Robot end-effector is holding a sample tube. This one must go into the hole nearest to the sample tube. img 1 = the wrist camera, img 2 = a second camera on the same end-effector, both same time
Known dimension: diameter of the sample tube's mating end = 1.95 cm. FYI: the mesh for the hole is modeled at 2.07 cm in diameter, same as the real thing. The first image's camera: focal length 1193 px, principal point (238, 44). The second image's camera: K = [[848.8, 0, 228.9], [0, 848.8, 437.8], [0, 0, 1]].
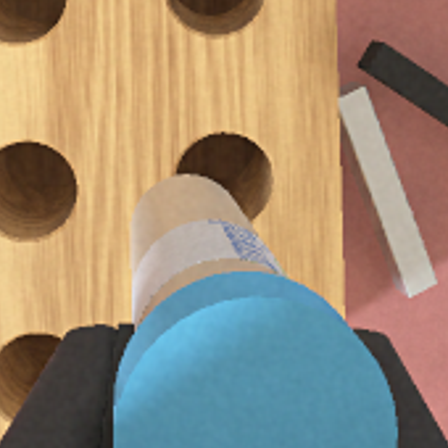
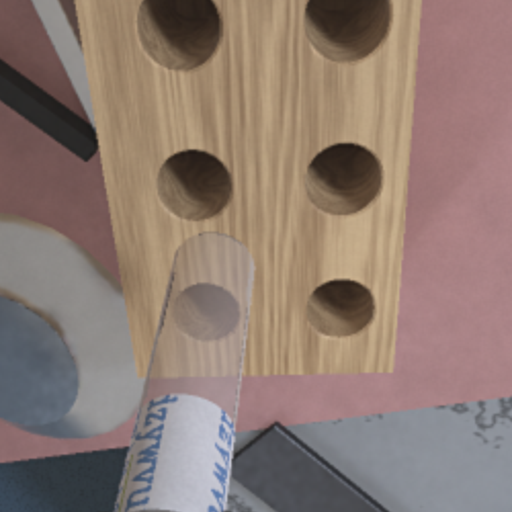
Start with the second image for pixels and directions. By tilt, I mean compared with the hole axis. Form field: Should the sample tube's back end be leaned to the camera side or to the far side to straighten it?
The back end should be leaned 6.6° to the camera side.
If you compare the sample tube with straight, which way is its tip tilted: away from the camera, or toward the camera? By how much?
Toward the camera, 6.6 degrees
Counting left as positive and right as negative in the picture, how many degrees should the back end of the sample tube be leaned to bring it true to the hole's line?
-1.5°
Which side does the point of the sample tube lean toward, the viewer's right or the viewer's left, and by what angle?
The viewer's right, 1.5°
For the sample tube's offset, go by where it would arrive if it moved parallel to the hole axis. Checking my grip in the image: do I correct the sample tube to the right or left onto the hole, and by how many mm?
Left, 8.2 mm
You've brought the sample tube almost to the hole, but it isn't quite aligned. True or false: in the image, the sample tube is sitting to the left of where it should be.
False
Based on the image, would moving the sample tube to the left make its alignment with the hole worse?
No
